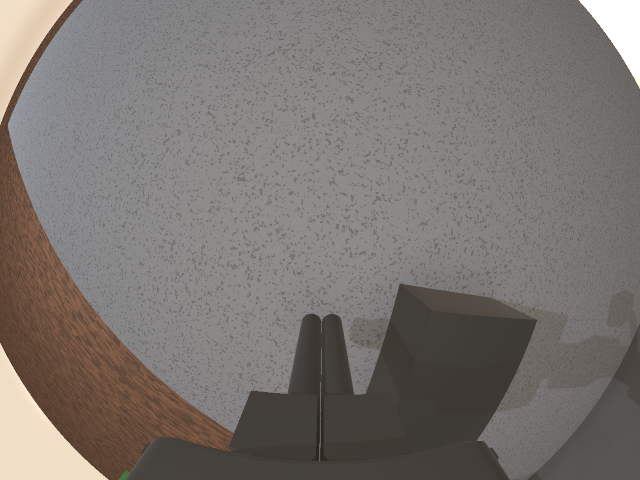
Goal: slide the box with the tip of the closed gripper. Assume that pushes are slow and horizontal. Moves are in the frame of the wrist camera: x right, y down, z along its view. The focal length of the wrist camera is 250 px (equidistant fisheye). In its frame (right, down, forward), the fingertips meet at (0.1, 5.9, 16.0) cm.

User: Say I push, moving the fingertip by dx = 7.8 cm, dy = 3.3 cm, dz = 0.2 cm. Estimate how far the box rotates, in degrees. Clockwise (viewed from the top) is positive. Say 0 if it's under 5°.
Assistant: 0
